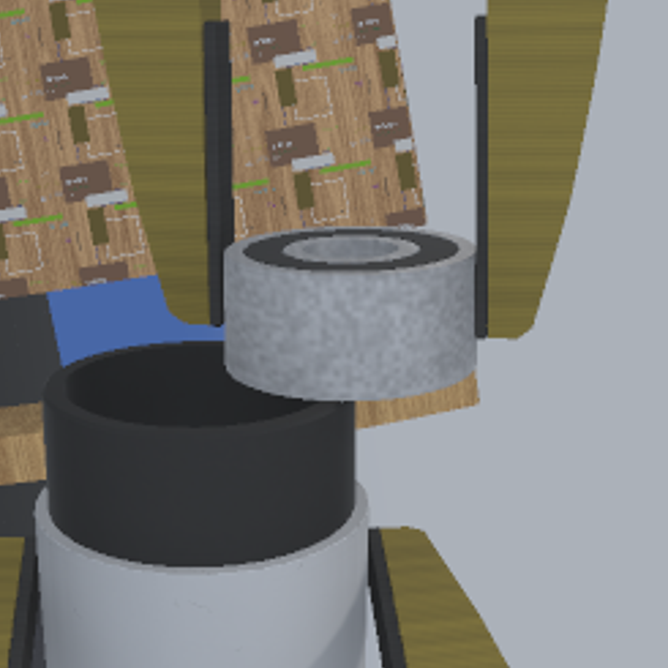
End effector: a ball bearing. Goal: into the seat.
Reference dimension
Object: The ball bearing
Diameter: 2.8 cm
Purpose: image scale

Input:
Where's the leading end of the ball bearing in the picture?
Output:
(351,361)
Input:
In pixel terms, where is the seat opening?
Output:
(198,381)
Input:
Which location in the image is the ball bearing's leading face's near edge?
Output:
(360,401)
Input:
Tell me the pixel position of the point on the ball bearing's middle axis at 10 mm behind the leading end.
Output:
(351,274)
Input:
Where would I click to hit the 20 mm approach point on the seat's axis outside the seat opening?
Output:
(194,198)
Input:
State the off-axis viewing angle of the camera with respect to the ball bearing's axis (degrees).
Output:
73
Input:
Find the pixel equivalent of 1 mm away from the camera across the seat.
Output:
2.9
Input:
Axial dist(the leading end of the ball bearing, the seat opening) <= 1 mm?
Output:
Yes
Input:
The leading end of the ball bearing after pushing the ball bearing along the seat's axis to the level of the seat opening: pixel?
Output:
(351,362)
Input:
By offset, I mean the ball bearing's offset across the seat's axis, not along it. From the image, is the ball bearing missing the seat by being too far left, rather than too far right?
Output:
No
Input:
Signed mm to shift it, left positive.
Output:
16.6 mm
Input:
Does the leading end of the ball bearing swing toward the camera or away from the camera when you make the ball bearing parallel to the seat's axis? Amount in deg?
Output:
0°
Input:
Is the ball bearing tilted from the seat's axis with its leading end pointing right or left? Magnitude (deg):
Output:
0°
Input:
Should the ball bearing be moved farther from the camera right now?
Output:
No
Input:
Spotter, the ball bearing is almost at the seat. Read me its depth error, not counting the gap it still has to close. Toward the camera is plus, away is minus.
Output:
-6.2 mm
